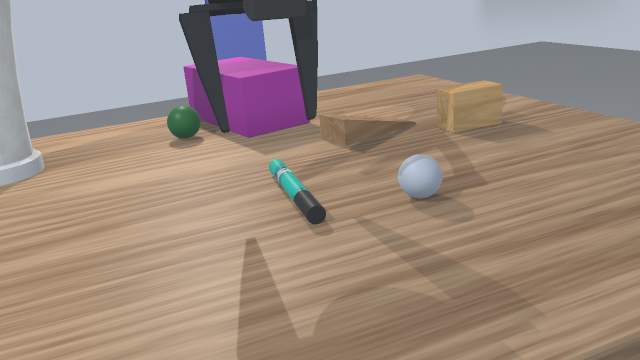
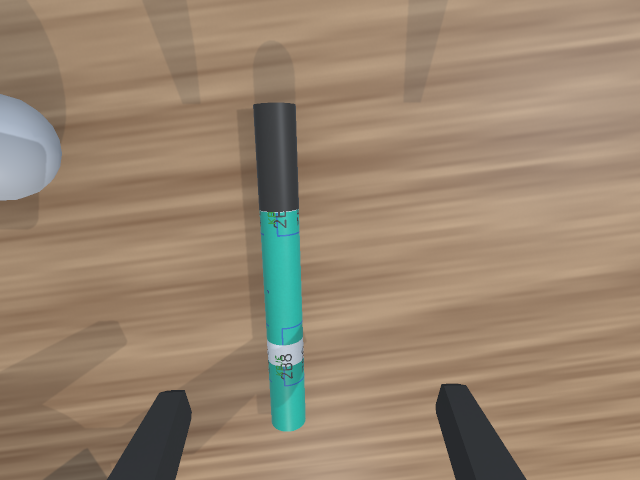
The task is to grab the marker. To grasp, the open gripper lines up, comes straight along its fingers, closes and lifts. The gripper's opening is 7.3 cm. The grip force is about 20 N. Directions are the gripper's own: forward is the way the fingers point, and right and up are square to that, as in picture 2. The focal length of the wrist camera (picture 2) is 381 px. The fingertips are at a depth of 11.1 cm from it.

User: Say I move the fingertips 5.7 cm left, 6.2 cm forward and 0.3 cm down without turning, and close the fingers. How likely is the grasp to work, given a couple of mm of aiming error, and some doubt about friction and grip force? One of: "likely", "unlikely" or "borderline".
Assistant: unlikely

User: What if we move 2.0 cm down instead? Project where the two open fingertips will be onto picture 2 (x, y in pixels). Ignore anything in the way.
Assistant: (200, 438) and (427, 432)

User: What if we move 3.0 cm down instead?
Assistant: (205, 453) and (423, 447)

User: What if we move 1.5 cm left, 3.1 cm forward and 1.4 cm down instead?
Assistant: (176, 350) and (369, 346)
